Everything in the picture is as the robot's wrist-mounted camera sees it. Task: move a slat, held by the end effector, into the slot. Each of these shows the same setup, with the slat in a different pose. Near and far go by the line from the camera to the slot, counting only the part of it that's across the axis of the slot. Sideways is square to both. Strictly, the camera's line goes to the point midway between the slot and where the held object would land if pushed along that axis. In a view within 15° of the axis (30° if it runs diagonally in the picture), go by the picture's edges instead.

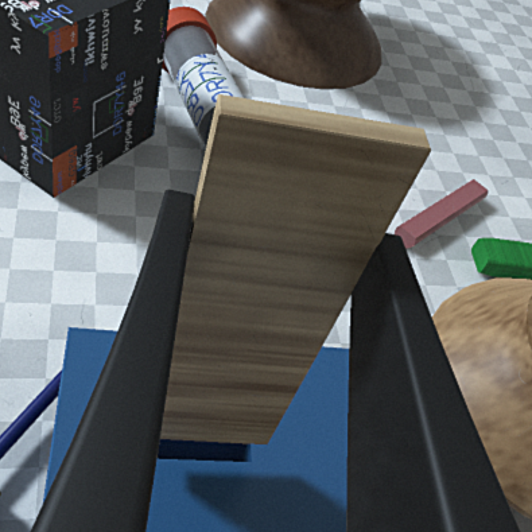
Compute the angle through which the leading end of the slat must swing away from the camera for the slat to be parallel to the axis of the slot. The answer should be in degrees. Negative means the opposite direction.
1
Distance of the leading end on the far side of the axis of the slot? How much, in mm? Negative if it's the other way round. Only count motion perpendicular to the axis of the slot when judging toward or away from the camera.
0
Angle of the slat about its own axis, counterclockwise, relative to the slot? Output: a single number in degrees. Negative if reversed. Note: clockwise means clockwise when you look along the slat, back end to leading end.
-1
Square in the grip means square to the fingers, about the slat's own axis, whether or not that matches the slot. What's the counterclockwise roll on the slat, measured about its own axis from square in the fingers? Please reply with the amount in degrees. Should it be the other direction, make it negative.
6
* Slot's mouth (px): [191, 447]
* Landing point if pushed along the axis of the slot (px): [200, 452]

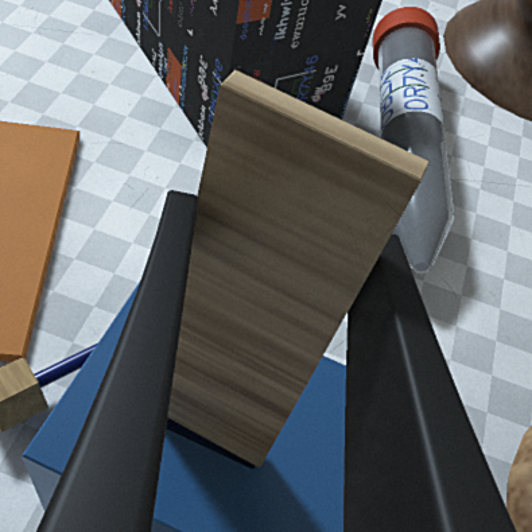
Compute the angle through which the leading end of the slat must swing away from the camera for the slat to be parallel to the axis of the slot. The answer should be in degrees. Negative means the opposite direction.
5
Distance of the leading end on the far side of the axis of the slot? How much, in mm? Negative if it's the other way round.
0
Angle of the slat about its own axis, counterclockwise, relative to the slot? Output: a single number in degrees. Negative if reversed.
-3
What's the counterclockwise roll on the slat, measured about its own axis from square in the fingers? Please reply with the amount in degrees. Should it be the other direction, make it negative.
-22
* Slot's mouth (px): [200, 430]
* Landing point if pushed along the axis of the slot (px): [209, 434]

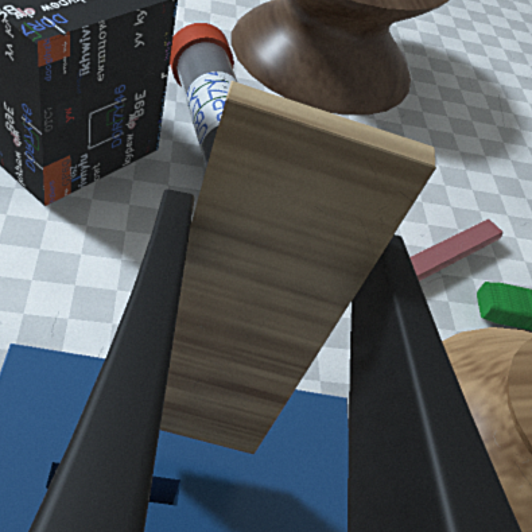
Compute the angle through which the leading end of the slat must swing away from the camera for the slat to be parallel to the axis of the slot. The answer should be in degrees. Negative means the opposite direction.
1
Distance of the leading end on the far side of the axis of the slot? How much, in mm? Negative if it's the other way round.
11
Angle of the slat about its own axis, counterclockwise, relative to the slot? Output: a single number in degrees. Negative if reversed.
-5
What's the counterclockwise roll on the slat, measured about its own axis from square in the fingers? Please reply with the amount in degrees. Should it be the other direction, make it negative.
-5
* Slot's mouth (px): [114, 483]
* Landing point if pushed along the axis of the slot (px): [189, 452]

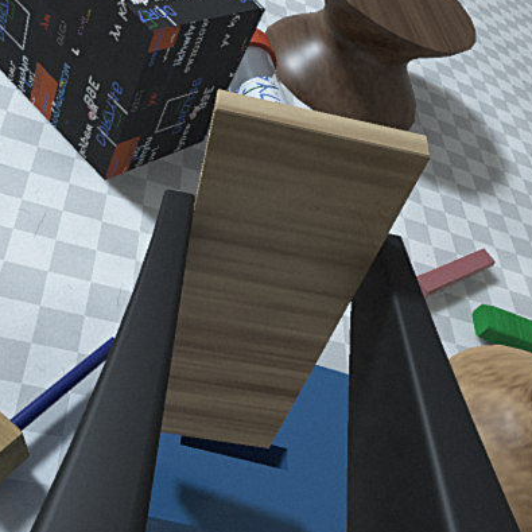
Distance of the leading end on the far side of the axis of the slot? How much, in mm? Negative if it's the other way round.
-10
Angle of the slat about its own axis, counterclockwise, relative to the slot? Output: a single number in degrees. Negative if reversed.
0
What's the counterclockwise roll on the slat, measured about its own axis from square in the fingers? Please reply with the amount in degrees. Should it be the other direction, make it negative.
0
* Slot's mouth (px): [235, 446]
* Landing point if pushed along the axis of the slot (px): [188, 456]

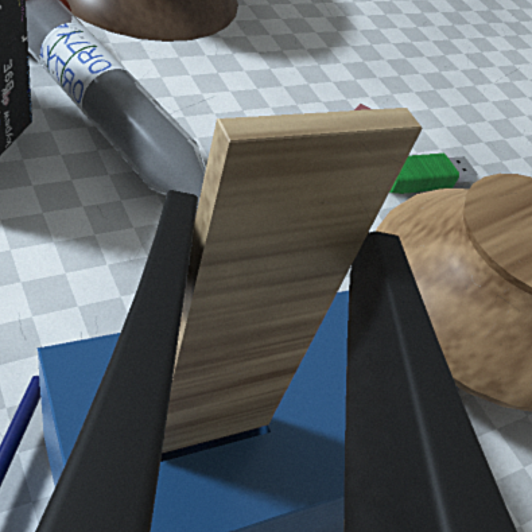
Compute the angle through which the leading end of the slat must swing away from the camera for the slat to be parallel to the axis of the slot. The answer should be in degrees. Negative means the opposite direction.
0
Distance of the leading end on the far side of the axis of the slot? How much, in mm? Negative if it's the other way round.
0
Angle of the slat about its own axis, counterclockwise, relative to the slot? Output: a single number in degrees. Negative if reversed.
0
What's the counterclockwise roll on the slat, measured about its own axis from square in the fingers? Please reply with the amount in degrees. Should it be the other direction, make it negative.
25
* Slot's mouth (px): [208, 435]
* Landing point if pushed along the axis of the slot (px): [208, 435]

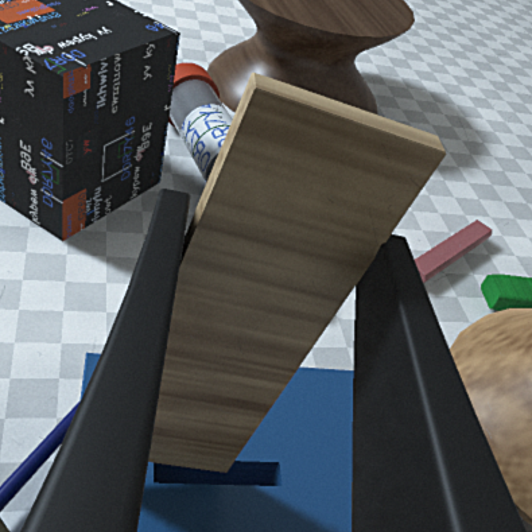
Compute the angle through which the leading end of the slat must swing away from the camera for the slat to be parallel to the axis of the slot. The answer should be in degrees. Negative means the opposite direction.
2
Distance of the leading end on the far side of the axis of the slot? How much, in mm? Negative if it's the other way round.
-3
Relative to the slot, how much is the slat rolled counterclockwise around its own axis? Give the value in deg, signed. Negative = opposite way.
-1
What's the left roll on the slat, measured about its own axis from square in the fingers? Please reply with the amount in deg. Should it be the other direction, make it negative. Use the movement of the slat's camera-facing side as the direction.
-6
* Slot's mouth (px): [218, 472]
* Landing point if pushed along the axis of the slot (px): [162, 471]

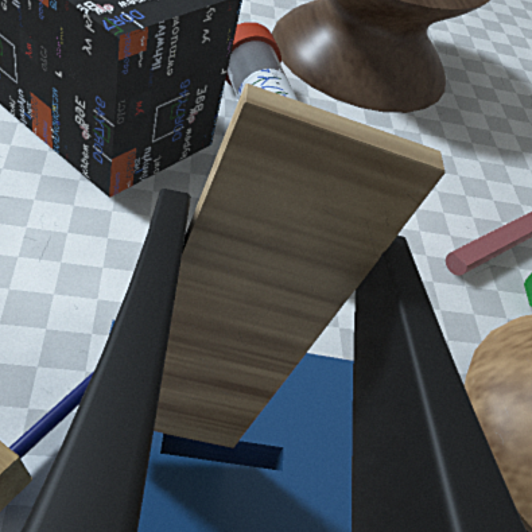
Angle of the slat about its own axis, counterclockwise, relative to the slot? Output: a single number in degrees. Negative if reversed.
0
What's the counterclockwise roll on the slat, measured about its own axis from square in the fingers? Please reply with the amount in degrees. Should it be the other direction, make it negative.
0
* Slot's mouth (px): [223, 450]
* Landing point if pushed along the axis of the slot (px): [171, 443]
